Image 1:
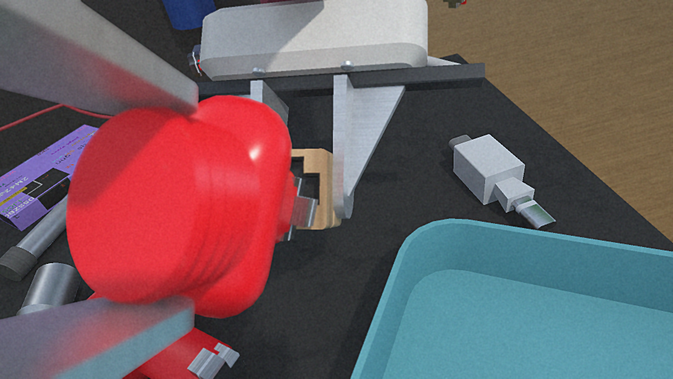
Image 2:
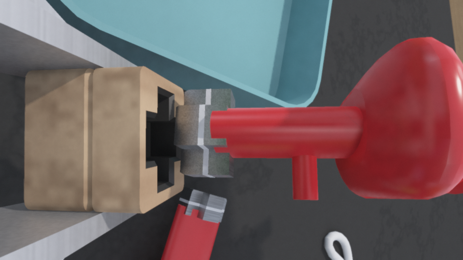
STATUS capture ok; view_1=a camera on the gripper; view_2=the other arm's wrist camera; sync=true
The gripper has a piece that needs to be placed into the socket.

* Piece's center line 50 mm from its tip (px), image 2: (410,133)
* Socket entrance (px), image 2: (166,139)
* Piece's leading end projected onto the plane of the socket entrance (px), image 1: (291,206)
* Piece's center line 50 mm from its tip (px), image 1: (207,205)
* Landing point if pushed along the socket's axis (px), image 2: (175,134)
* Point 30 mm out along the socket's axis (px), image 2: (305,139)

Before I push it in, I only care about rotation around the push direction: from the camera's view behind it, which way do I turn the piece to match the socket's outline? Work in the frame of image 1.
Counterclockwise

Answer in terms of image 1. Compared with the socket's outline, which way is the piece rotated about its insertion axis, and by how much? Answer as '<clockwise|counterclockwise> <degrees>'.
clockwise 11
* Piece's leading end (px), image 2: (187,134)

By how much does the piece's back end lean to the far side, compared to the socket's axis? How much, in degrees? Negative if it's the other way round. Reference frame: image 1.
0

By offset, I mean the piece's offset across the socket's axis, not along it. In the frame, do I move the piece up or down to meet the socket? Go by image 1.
up

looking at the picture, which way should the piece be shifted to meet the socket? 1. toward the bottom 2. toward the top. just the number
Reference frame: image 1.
2
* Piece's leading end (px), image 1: (288,206)
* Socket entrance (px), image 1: (288,189)
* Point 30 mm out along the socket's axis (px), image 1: (250,184)

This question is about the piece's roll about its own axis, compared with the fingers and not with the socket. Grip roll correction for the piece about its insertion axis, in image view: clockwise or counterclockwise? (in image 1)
counterclockwise

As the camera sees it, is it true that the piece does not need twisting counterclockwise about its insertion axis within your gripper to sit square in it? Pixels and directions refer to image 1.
No

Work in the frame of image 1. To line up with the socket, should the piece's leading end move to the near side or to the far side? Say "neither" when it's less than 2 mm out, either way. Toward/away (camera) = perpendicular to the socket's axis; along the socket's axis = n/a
neither

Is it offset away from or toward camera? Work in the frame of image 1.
Toward

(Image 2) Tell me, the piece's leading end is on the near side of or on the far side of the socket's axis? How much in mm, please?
Far side, 5.9 mm

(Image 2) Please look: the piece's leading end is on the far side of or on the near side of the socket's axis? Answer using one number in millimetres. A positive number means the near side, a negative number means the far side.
-5.9
